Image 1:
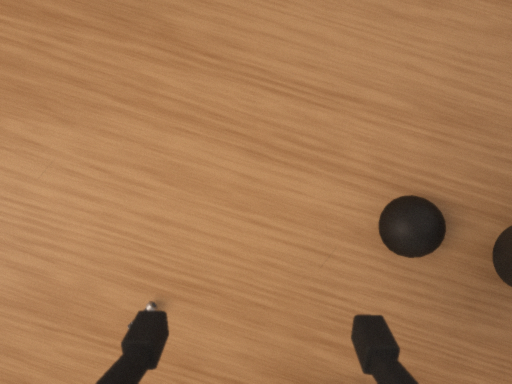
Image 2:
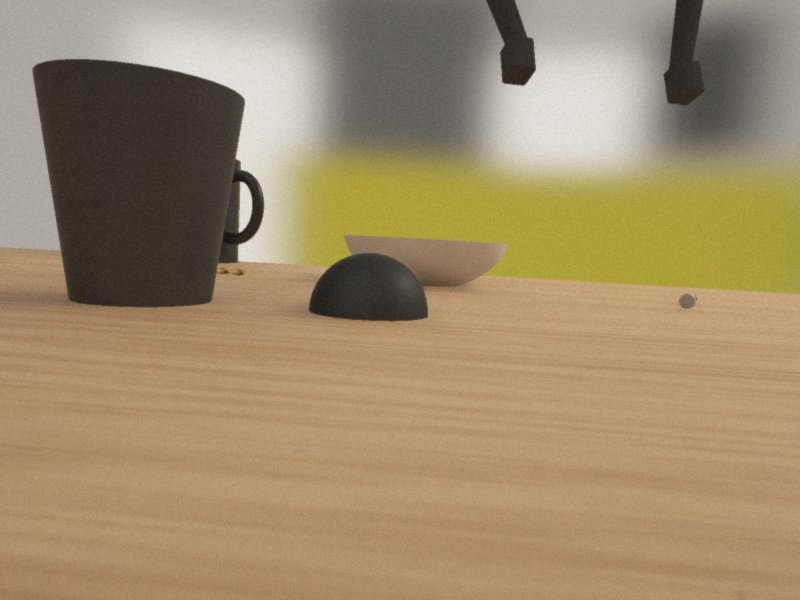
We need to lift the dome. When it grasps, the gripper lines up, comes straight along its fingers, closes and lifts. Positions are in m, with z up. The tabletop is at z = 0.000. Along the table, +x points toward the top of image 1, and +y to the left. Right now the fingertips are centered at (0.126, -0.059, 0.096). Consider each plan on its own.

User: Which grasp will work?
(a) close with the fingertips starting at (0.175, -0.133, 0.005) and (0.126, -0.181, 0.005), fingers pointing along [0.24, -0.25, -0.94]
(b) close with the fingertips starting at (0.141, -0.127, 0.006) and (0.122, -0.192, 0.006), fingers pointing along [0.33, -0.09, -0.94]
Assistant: (a)

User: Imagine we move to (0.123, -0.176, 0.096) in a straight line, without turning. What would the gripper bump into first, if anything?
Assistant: Nothing
